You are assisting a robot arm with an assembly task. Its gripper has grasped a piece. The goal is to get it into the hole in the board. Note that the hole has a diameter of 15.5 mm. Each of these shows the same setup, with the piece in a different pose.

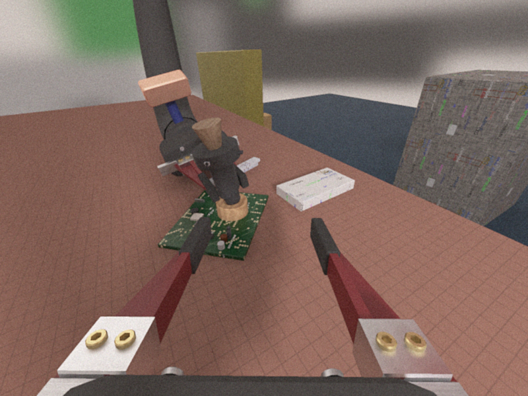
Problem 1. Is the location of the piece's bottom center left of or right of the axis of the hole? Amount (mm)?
1.5 mm right
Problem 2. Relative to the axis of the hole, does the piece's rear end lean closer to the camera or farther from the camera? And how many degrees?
3° closer
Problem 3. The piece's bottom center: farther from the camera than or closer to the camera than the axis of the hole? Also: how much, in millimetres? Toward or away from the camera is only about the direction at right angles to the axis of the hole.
4.7 mm closer
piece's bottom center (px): (233, 199)
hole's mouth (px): (231, 200)
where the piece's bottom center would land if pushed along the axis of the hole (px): (233, 202)
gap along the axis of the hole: 3.4 mm

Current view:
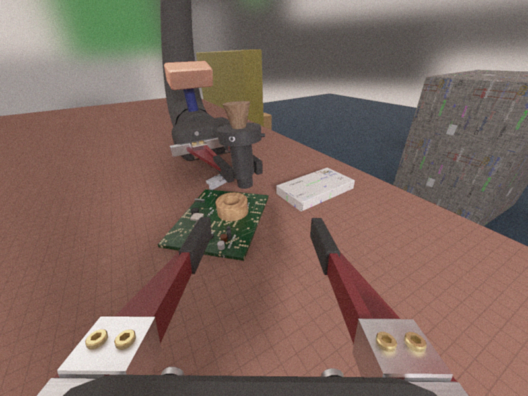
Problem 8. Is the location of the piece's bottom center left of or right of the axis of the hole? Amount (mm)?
14.9 mm right
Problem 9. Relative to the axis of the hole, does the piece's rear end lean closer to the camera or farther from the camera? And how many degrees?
3° farther
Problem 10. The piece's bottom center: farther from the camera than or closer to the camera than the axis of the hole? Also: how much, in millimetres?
5.4 mm farther
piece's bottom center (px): (245, 185)
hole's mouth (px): (231, 200)
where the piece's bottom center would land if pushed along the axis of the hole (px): (246, 195)
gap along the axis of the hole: 12.1 mm
